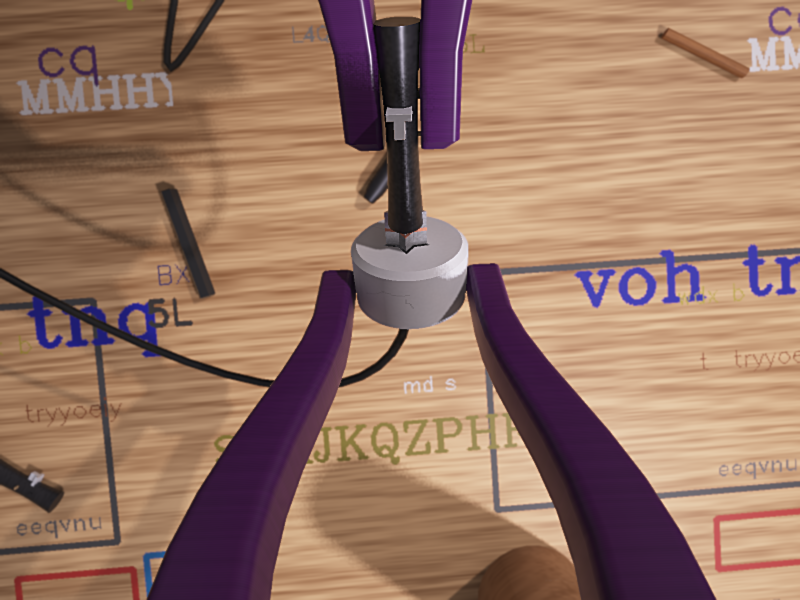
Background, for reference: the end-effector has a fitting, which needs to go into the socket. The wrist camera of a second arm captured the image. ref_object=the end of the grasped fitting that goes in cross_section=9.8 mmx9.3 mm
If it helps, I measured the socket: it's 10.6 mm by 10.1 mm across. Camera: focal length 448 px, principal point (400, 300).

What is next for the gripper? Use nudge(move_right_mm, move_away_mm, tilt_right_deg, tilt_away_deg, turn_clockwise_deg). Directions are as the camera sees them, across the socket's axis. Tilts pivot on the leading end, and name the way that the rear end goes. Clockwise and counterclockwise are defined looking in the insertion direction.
nudge(0.1, 0.0, 0, 0, 0)
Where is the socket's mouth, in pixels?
(407, 241)
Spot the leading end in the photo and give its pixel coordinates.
(406, 240)
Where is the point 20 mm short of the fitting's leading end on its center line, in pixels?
(403, 161)
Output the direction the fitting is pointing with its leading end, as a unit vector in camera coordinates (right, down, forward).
[0.05, 0.78, 0.63]
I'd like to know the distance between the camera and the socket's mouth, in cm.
11.0 cm
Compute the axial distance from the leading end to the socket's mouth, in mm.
0.2
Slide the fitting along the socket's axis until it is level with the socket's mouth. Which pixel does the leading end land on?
(406, 241)
